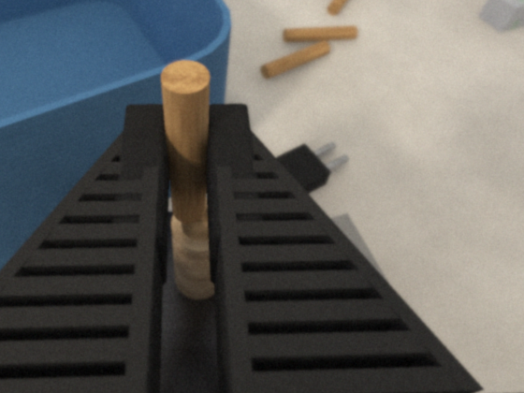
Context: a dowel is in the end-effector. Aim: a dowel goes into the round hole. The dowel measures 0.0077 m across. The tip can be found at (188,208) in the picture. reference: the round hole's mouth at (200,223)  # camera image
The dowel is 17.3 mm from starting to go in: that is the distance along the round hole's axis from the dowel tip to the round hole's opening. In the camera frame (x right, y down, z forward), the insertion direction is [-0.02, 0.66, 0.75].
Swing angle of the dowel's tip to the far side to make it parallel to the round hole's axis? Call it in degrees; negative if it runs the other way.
0
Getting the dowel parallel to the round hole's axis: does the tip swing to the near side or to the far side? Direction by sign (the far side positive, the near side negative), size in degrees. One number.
0
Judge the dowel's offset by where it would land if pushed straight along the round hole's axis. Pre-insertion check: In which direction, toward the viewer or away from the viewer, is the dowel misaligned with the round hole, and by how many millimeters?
Toward the viewer, 5.5 mm
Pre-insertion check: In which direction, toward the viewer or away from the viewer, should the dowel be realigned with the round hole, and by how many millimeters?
Away from the viewer, 5.5 mm
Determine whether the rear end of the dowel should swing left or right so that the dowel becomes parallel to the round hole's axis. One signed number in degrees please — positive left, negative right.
-1
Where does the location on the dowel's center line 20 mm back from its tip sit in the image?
(187,155)
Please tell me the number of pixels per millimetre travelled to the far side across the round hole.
3.4
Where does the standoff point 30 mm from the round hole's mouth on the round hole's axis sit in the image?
(203,155)
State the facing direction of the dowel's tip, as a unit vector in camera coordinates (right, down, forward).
[-0.01, 0.66, 0.75]
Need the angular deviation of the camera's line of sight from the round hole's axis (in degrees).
28 degrees
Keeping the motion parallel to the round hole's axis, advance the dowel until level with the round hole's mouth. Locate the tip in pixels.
(189,242)
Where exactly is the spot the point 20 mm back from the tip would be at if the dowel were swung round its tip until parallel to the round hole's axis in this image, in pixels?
(188,155)
